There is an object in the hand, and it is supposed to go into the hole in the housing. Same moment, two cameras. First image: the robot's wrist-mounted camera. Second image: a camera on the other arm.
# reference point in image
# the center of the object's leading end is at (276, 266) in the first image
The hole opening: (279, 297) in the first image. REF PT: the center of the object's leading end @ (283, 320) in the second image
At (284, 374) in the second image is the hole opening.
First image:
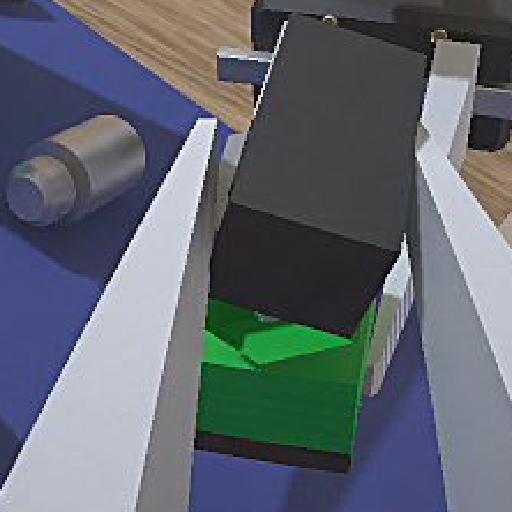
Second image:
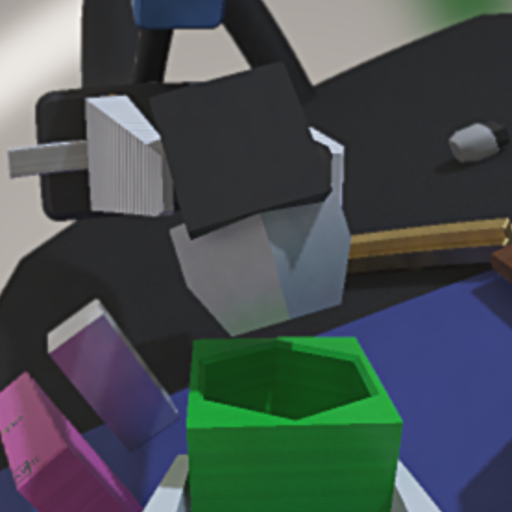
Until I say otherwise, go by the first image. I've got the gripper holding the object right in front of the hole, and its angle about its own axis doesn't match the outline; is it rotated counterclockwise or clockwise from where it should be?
It's rotated 2° counterclockwise from where it should be.
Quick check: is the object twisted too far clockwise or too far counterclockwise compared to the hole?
counterclockwise
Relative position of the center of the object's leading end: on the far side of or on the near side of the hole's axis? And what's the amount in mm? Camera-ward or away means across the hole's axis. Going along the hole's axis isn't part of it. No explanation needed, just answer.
Near side, 2.6 mm
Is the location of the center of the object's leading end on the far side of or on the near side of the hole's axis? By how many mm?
Near side, 2.6 mm
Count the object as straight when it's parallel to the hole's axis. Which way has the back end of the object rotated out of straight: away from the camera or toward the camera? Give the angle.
Toward the camera, 22°
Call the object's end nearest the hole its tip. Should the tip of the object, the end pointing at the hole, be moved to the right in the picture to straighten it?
Yes
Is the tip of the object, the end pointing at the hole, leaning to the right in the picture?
No
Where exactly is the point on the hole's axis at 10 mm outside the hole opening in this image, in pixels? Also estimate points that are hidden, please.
(280, 252)
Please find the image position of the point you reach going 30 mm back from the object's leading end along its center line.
(323, 158)
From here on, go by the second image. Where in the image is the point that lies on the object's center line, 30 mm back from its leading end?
(232, 157)
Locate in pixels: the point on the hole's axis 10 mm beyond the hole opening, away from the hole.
(285, 319)
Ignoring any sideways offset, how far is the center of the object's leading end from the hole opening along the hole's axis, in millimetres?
9.0 mm
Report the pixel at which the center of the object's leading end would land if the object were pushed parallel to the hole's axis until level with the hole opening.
(283, 368)
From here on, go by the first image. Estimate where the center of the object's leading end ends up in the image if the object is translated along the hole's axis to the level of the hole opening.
(276, 307)
